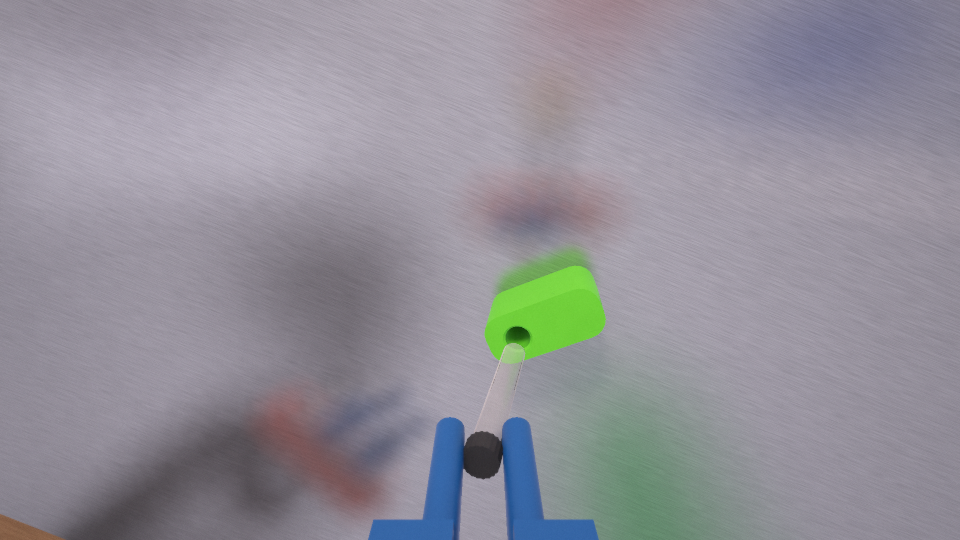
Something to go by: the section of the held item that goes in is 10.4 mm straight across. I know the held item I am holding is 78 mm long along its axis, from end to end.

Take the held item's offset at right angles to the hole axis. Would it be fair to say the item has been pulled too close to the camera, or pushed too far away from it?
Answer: pulled
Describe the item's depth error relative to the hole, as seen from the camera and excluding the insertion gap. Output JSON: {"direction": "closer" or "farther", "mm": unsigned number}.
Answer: {"direction": "closer", "mm": 8.3}
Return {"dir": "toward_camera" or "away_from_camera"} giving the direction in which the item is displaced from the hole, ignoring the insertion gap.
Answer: {"dir": "toward_camera"}
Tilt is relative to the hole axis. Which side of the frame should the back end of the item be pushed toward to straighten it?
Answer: Right
